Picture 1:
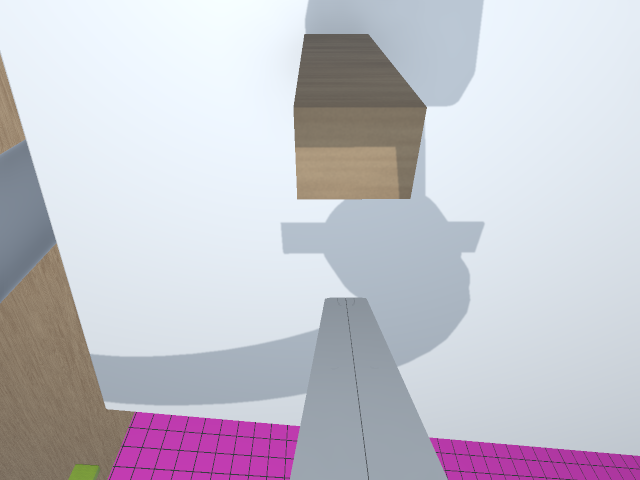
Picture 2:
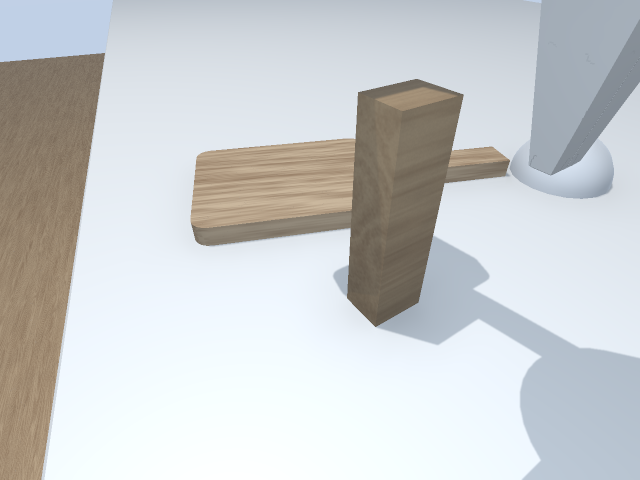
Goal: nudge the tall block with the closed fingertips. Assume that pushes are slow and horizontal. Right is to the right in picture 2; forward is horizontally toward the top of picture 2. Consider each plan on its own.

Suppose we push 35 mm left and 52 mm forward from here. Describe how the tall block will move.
It starts to tip over.

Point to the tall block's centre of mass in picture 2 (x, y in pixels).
(393, 216)

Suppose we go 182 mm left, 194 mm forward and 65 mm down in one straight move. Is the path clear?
No.

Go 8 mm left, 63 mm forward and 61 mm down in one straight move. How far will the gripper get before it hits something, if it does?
About 54 mm
